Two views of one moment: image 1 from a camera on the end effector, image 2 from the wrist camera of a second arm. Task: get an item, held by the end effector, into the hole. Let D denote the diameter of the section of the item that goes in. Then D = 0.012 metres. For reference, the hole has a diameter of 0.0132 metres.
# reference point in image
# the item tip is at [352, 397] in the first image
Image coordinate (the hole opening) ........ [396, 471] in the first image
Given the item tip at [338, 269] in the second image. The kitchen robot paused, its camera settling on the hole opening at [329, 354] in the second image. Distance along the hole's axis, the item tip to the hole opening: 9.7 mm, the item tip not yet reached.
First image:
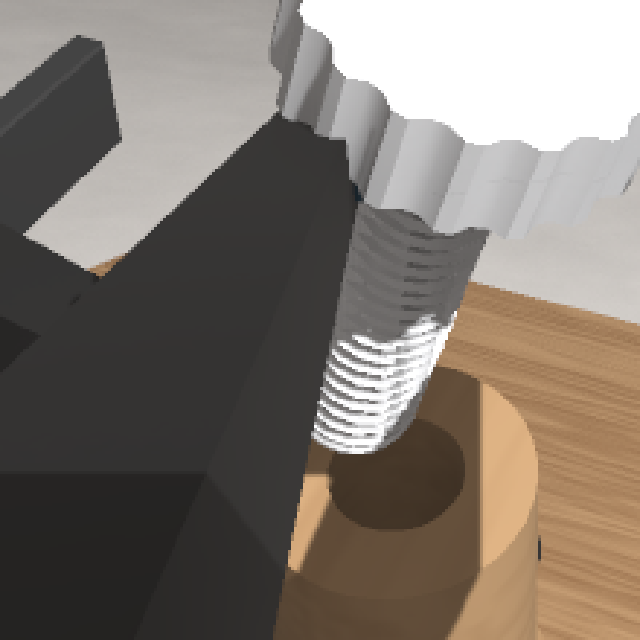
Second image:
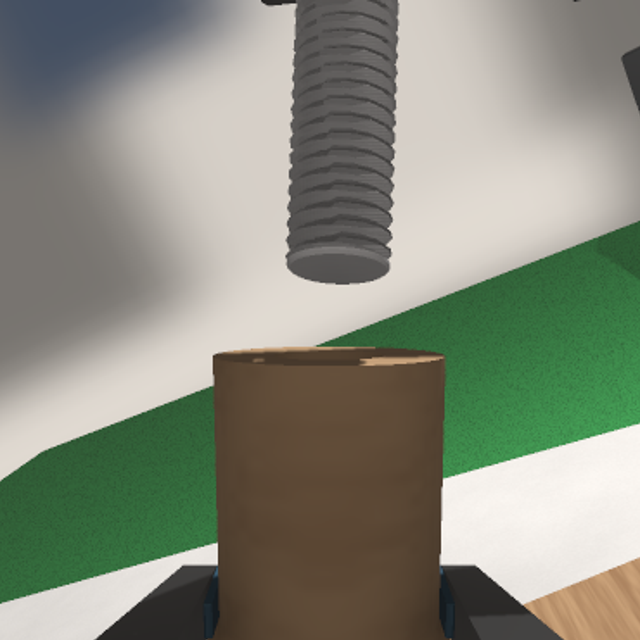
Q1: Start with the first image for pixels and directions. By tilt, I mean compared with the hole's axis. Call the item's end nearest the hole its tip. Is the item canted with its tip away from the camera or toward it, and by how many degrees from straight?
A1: Tip away from the camera, 11.3°

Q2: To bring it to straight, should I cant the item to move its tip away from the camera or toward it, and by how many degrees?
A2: Tip toward the camera, 11.3°

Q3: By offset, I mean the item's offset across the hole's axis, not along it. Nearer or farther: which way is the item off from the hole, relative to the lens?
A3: Farther

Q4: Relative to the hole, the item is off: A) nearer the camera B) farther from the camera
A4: B
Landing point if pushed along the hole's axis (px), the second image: [338, 357]
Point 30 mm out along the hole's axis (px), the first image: [380, 239]
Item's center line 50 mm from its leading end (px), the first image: [483, 27]
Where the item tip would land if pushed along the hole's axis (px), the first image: [358, 466]

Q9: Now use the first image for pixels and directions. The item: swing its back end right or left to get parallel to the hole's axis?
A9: Left

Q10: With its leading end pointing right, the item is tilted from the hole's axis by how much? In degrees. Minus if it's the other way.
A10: -13.4

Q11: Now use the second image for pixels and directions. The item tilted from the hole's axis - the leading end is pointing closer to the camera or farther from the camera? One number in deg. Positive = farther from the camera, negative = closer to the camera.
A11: -17.4
